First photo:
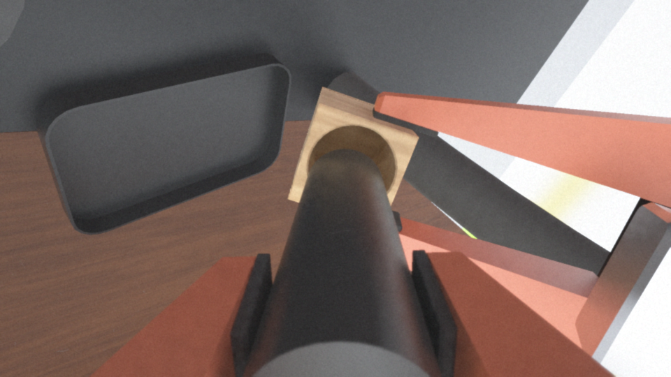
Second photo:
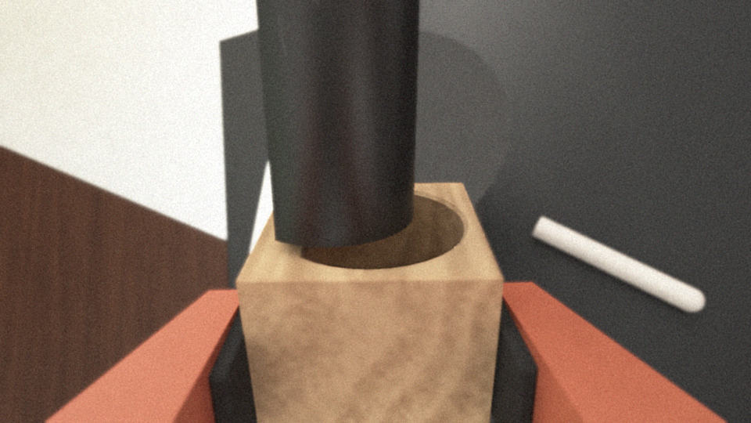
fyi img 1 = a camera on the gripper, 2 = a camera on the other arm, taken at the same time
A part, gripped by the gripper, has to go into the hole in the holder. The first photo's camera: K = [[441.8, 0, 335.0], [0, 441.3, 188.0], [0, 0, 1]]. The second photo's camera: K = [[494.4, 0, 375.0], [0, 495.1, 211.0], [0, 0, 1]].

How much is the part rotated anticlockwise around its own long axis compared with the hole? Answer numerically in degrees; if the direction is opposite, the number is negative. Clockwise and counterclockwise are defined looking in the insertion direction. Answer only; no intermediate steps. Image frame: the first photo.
1
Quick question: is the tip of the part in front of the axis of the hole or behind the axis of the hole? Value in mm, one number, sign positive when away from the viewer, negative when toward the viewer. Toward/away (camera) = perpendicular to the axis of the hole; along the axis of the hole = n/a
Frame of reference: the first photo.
4.3
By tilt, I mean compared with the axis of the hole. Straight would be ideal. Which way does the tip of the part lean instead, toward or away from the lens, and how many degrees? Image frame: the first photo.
Away from the lens, 2°
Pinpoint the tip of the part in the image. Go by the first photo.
[344, 186]
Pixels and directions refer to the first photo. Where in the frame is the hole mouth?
[351, 169]
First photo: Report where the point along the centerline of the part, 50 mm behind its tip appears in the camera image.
[343, 270]
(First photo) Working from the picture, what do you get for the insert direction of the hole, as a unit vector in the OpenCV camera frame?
[-0.01, -0.31, 0.95]
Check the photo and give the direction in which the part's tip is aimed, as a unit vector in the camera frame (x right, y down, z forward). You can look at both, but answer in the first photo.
[0.02, -0.29, 0.96]
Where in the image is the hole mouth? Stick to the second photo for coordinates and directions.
[371, 220]
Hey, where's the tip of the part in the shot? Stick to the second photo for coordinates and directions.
[333, 212]
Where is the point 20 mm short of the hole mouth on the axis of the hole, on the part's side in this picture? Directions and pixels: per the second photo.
[367, 63]
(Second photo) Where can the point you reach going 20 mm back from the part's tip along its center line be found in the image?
[327, 53]
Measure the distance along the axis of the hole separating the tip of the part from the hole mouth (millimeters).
1.1 mm
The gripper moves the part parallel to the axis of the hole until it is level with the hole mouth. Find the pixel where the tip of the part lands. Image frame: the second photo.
[333, 220]
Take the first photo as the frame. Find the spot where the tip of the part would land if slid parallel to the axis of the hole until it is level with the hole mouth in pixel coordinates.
[344, 185]
